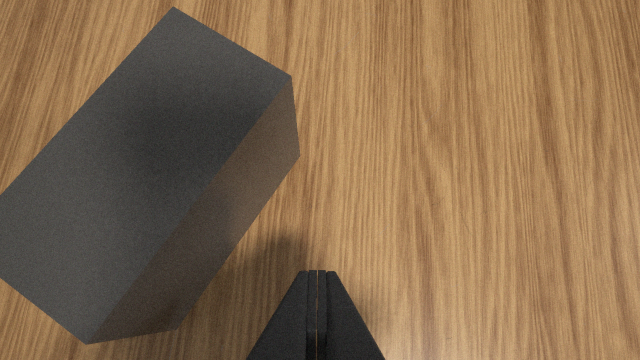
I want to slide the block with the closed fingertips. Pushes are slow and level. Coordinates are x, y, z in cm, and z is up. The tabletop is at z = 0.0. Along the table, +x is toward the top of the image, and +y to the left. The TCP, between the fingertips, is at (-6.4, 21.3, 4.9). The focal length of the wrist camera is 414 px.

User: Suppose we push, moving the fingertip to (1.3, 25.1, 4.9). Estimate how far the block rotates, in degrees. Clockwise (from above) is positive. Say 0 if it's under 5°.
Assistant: -39

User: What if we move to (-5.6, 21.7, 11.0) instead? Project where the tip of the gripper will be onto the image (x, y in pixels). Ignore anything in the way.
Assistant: (292, 212)
